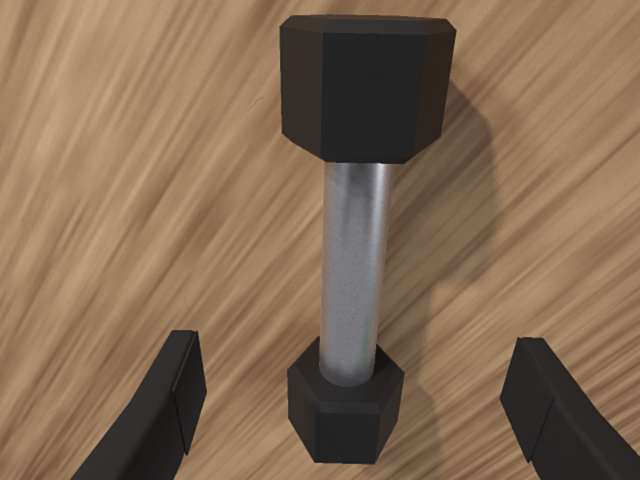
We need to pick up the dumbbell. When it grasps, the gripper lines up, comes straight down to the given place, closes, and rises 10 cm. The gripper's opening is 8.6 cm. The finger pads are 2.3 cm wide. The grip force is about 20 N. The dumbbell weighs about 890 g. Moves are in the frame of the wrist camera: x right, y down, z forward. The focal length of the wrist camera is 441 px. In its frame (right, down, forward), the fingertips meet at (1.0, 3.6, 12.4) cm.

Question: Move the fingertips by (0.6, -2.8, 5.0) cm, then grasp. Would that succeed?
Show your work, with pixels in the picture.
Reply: Open fingertips: (250, 257) and (467, 261)
Their height above the table: 1.7 cm
Way in: clear.
The fingers overlap it by 1.7 cm from their tips.
Width at the pads: 2.3 cm
Once gripped, the pads press on it head-on.
Weight: about 890 g
Center of mass: (352, 270), 0.2 cm horizontally from the middle of where it's gripped
The pads can hold that.
Answer: Yes
